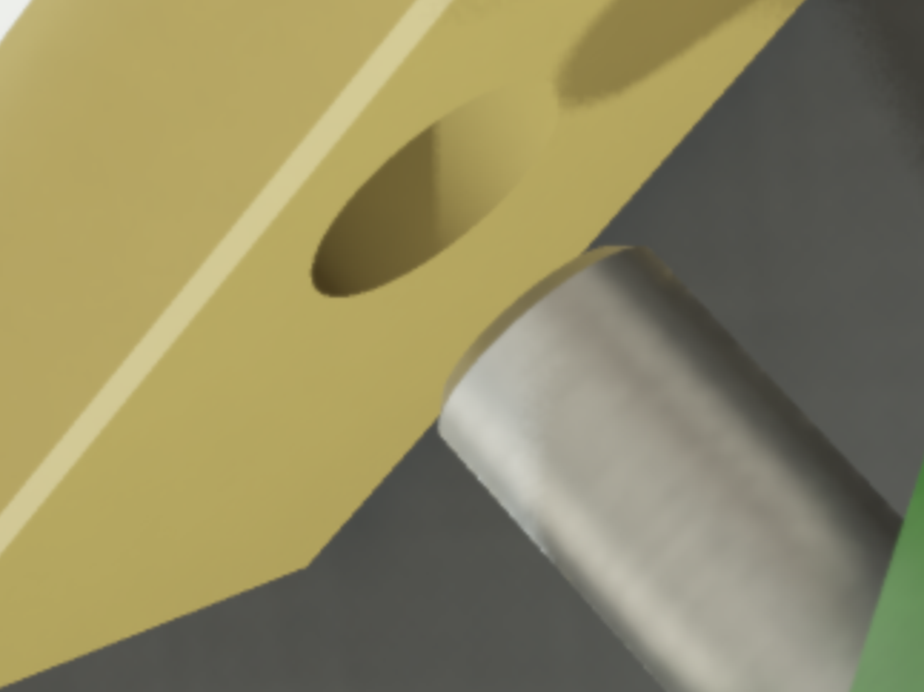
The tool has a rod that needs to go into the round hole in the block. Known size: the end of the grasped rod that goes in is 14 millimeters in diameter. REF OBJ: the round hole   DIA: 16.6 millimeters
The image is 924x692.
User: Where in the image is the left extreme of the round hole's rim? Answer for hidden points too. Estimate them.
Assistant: [318, 292]

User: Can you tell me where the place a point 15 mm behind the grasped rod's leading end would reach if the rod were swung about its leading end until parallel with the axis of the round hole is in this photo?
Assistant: [729, 544]

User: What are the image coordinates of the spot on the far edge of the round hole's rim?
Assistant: [472, 227]

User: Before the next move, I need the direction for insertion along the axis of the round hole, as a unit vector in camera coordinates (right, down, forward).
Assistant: [-0.68, -0.70, 0.20]

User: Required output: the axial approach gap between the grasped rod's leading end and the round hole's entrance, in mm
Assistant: 10.3

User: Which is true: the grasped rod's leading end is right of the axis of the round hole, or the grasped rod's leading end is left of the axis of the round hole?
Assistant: Left

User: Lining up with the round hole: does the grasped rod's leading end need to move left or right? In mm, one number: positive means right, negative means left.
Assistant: 1.1

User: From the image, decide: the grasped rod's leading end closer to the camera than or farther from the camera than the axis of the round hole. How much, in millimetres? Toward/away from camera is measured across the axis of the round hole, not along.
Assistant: 3.7 mm closer

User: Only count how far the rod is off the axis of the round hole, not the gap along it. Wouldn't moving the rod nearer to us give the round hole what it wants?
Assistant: No

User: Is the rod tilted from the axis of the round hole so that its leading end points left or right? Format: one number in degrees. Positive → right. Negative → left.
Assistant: 0

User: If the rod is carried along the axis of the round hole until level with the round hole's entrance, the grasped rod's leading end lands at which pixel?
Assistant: [408, 185]

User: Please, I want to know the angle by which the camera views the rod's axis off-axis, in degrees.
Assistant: 74

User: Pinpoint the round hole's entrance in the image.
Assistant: [440, 190]

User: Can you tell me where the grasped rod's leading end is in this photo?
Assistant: [534, 326]

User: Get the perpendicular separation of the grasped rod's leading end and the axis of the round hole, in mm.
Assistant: 3.9
